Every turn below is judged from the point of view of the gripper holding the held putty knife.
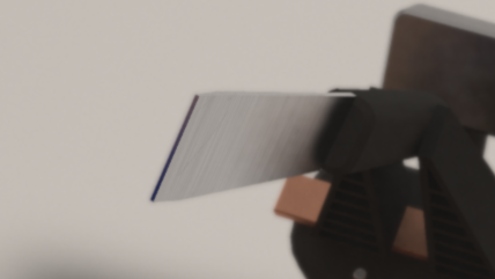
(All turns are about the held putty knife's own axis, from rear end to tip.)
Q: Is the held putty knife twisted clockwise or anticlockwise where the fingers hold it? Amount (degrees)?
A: 13° anticlockwise
